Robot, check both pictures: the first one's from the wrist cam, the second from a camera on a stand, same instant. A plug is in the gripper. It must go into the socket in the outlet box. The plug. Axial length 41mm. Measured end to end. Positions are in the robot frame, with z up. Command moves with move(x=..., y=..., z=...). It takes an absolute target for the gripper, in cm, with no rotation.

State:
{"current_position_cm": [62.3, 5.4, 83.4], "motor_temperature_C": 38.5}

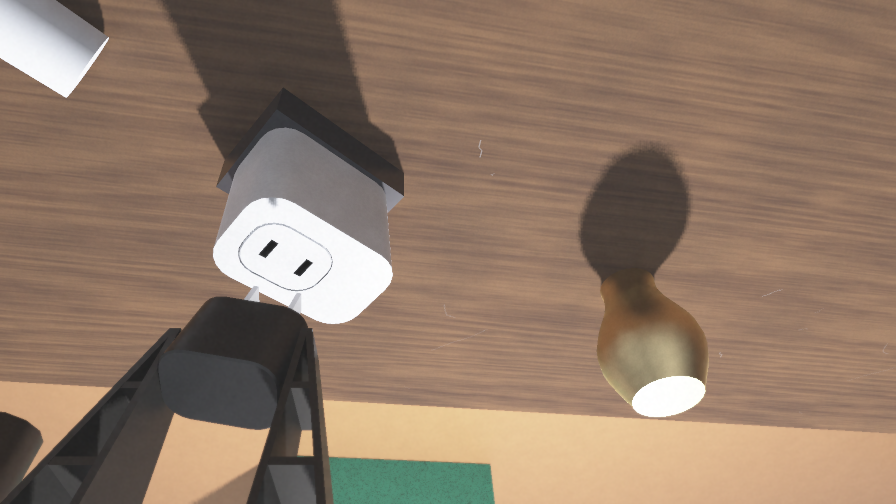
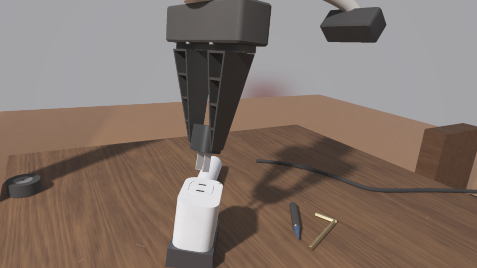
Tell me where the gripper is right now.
[62.3, 5.4, 83.4]
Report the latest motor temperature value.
38.5 C
